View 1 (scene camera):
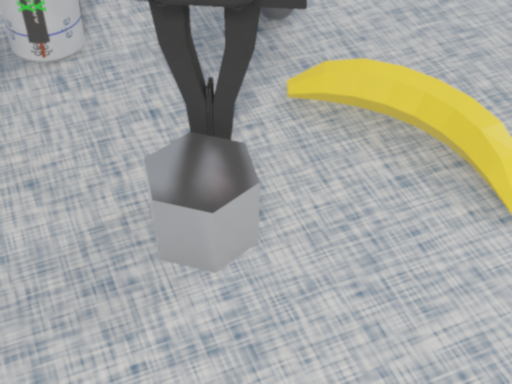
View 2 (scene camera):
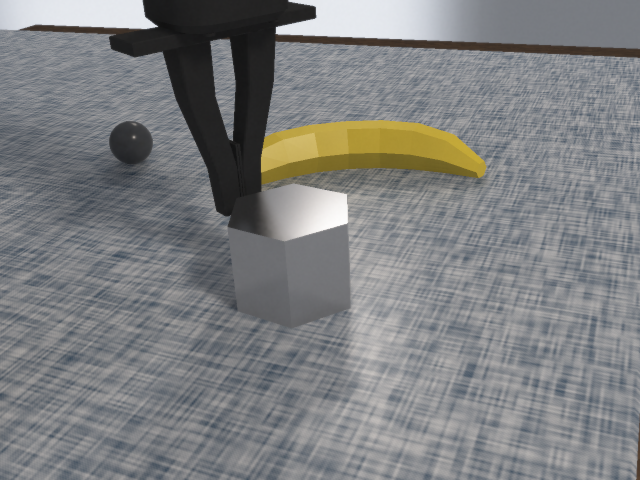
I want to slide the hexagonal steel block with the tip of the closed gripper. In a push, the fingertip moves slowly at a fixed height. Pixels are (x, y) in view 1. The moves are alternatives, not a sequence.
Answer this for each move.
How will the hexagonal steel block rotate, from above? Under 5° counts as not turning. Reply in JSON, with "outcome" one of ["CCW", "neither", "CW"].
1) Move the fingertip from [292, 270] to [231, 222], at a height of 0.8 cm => {"outcome": "CCW"}
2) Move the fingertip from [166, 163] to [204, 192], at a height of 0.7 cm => {"outcome": "CW"}
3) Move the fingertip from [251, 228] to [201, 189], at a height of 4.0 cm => {"outcome": "CW"}
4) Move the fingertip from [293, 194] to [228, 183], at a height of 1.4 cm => {"outcome": "CCW"}
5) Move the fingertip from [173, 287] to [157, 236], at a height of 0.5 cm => {"outcome": "CW"}
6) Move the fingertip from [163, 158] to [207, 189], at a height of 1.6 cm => {"outcome": "CW"}
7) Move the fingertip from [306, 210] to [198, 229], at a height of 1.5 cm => {"outcome": "CW"}
